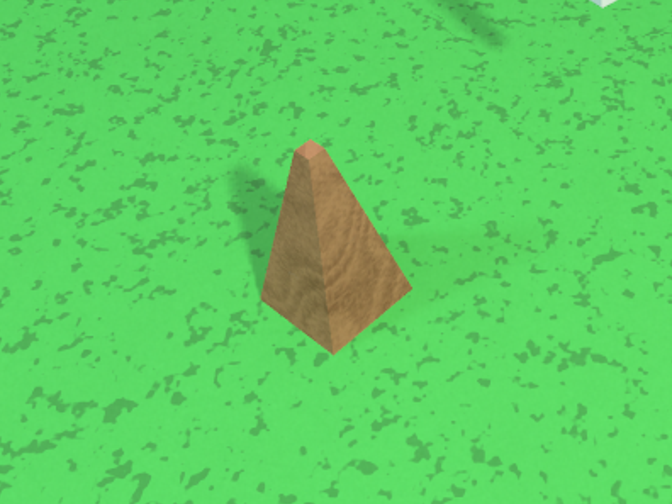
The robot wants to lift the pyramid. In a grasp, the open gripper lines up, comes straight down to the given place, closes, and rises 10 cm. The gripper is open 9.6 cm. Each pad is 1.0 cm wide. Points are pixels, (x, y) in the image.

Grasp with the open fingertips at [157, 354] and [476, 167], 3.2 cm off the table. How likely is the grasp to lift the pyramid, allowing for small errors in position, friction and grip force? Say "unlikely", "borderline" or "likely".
borderline
